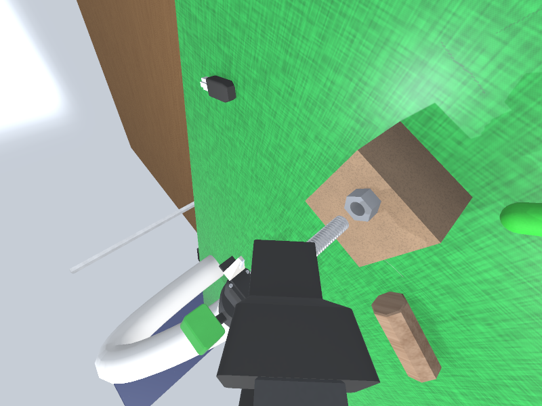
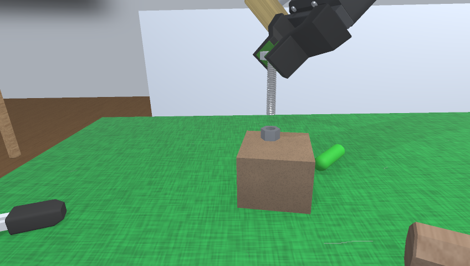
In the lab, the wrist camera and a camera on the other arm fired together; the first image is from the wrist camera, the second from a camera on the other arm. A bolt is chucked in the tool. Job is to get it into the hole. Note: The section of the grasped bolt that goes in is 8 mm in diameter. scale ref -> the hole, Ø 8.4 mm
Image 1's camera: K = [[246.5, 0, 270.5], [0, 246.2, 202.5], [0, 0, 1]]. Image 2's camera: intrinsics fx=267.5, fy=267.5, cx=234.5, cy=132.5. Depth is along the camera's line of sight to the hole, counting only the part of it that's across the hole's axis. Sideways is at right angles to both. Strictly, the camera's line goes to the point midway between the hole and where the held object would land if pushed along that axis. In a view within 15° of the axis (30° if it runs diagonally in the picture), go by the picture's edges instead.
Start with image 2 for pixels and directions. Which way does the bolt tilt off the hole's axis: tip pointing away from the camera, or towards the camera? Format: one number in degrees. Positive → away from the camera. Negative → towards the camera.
0.3
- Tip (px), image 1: (342, 222)
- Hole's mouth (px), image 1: (357, 209)
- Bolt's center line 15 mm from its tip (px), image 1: (323, 239)
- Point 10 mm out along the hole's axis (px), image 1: (346, 219)
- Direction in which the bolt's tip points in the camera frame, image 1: [0.73, -0.48, 0.48]
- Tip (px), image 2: (270, 114)
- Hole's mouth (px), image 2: (270, 128)
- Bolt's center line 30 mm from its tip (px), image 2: (271, 78)
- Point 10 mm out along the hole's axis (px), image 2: (270, 117)
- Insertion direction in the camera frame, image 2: [0.02, 0.94, 0.34]
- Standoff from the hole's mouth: 12.9 mm
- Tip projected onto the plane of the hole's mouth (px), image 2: (270, 128)
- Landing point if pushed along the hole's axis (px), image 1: (357, 209)
